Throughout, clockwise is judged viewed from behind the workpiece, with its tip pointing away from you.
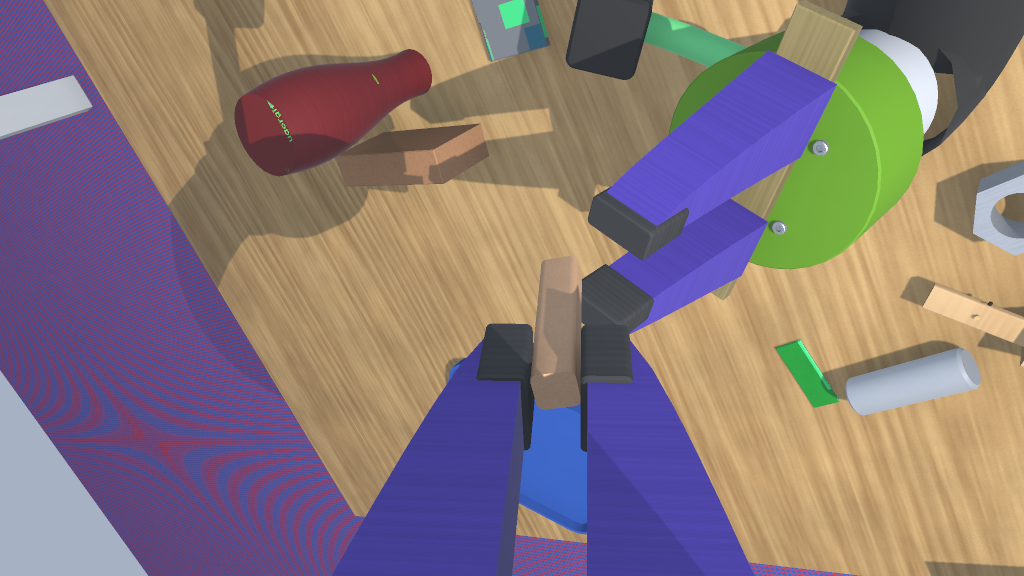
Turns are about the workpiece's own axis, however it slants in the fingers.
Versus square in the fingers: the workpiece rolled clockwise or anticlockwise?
Anticlockwise

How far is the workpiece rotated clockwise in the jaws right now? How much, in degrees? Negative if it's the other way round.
-10
